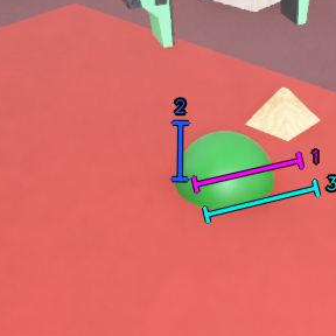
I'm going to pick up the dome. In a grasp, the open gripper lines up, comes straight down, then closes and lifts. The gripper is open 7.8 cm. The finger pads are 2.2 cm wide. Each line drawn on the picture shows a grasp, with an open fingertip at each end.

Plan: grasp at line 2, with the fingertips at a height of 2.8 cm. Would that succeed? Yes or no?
No
